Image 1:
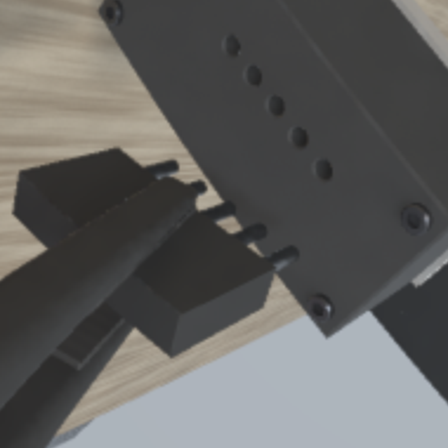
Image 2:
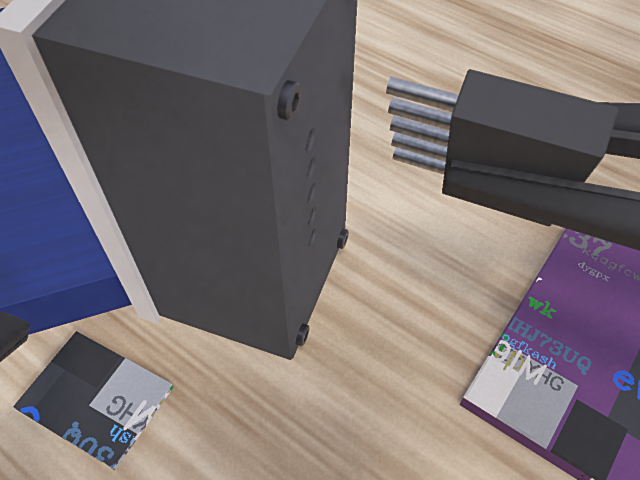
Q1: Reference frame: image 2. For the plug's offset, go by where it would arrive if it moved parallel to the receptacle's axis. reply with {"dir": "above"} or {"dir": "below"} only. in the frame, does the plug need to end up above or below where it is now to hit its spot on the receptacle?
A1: {"dir": "below"}
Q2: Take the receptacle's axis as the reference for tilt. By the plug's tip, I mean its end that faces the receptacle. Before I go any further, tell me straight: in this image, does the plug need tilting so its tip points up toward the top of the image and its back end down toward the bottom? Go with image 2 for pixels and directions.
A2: No
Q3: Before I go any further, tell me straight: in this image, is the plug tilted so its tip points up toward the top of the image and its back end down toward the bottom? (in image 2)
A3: Yes
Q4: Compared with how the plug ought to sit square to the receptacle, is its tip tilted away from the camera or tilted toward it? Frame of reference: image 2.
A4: Away from the camera
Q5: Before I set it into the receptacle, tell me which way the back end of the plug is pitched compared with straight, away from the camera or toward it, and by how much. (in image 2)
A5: Toward the camera by 2°
